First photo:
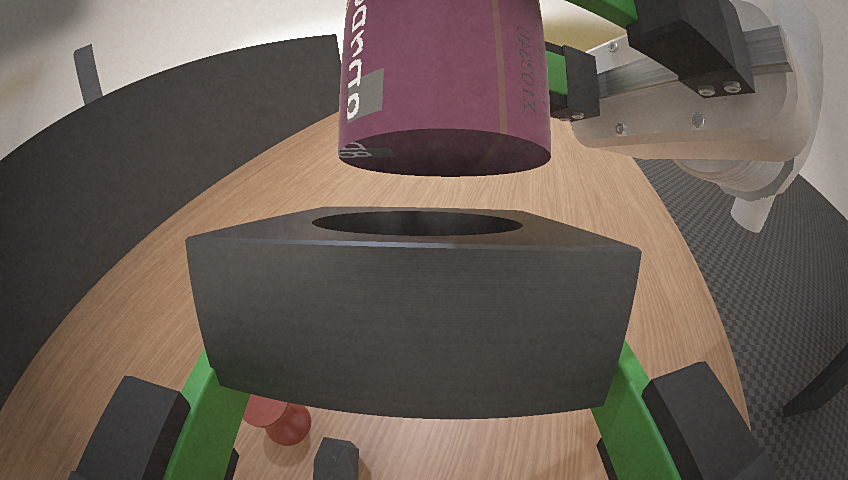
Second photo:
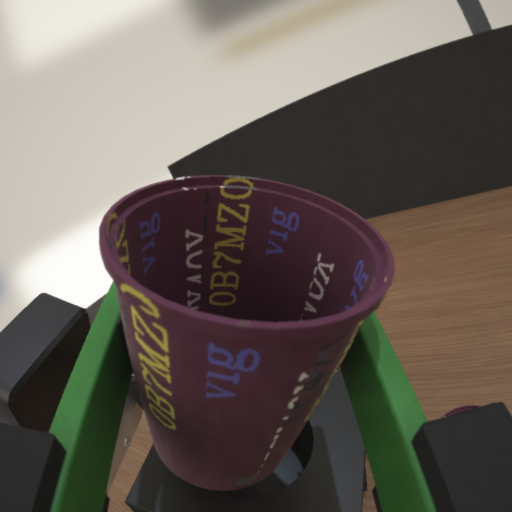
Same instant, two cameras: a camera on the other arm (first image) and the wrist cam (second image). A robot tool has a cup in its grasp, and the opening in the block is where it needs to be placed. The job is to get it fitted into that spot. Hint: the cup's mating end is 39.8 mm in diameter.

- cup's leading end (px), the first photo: (444, 160)
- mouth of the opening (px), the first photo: (417, 219)
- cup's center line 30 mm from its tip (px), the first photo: (443, 30)
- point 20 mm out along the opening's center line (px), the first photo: (419, 125)
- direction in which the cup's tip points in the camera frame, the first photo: [-0.01, 1.00, 0.05]
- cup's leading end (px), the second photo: (220, 427)
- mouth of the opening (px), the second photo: (245, 436)
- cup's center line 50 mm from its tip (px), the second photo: (240, 294)
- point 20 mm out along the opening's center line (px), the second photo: (245, 402)
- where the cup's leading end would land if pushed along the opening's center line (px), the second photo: (223, 445)
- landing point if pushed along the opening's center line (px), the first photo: (443, 223)

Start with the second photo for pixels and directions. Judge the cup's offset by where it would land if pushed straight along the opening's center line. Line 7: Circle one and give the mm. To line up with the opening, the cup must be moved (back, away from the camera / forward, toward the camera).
Back, away from the camera, 3.3 mm

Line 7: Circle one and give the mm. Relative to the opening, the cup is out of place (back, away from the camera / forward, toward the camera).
Forward, toward the camera, 3.3 mm

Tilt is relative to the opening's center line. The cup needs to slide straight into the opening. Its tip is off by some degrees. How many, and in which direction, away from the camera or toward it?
1.6 degrees, away from the camera.

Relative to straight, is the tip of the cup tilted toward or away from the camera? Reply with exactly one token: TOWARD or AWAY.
AWAY

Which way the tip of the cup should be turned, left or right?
It should be turned to the right.

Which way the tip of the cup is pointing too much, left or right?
It points too much to the left.

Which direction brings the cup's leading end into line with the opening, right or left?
right

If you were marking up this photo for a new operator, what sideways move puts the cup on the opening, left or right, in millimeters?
Right, 7.2 mm

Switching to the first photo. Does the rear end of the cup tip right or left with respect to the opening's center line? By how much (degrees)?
left, 0.5°
